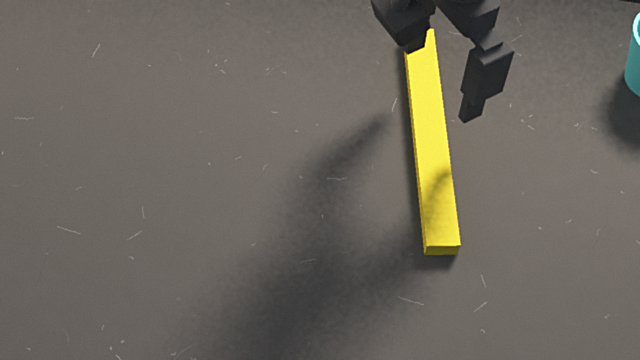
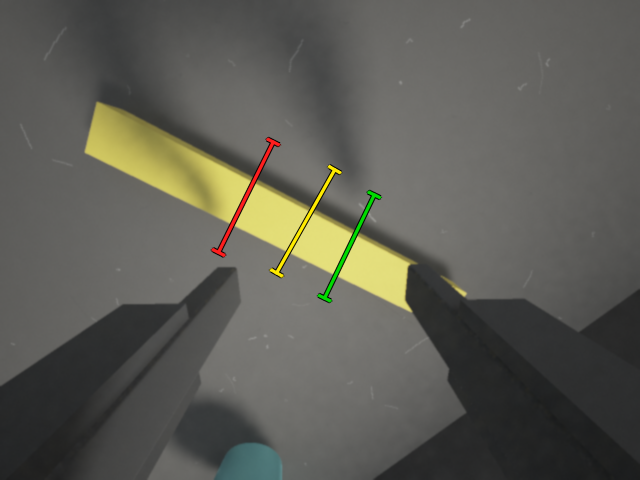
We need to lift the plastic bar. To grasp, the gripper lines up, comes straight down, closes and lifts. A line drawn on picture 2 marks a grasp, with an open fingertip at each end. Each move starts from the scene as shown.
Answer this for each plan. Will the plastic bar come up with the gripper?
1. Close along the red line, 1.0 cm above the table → Yes
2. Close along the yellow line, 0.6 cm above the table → Yes
